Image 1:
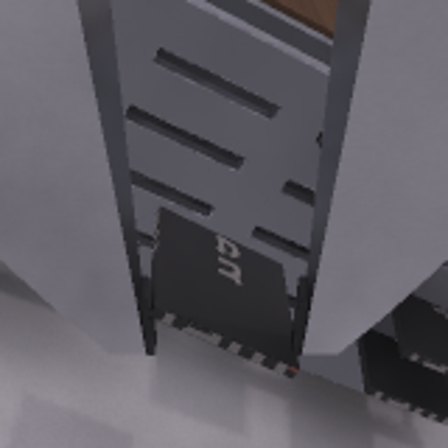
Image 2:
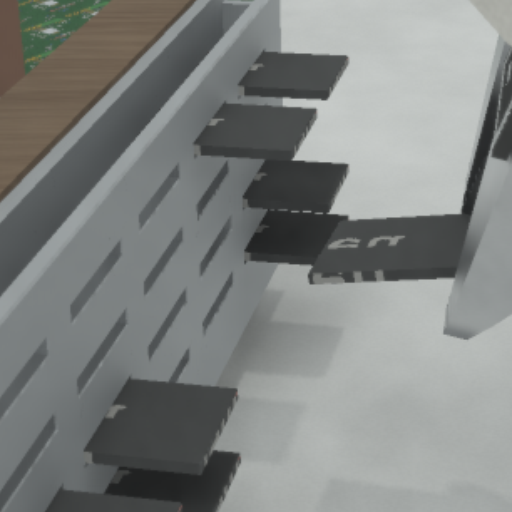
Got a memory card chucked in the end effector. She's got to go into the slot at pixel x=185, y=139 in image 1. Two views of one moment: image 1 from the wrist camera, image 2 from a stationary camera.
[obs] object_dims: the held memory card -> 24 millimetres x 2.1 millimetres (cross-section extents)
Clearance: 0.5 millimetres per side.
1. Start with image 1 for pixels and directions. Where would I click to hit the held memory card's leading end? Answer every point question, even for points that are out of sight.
[220, 239]
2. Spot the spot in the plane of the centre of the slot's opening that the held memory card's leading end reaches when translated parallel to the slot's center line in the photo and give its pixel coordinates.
[220, 150]
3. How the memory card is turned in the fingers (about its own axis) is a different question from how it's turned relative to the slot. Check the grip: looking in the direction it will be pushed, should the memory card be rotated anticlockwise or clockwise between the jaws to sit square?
It should be rotated anticlockwise between the jaws.
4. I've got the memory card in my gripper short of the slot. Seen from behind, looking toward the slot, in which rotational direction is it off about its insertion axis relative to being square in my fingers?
Clockwise
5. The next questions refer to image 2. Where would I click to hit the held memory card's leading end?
[324, 251]
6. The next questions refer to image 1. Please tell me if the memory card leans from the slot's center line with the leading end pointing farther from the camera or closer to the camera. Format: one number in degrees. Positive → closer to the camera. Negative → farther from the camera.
-10
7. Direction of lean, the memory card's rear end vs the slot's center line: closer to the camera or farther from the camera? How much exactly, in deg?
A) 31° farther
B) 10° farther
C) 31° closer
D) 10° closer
D
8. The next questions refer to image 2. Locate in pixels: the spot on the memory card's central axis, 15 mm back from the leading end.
[404, 247]
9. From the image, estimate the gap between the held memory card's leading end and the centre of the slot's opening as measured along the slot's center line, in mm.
28.6
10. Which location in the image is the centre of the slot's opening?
[164, 260]
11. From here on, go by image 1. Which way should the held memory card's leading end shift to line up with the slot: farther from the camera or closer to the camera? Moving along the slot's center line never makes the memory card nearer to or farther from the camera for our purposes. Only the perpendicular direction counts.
Closer
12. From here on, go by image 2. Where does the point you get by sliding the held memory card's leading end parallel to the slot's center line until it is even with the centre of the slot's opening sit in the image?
[175, 240]
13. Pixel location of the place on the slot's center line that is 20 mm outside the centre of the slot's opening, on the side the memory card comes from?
[270, 269]
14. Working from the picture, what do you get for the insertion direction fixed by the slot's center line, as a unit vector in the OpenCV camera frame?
[-0.98, -0.08, 0.20]
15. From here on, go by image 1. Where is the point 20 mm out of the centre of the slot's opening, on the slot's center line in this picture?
[182, 198]
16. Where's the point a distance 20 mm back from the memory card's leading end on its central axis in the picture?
[223, 300]
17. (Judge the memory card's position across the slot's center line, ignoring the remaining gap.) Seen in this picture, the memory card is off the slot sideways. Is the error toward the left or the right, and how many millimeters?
Toward the right, 6.8 mm
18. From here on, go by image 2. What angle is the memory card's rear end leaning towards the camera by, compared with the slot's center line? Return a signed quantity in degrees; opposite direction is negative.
7
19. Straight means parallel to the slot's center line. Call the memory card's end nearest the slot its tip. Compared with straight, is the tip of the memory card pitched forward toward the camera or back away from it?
The tip is pitched back away from the camera.
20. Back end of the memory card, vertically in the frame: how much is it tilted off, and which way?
7°, up
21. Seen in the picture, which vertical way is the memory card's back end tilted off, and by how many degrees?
Up, 7°
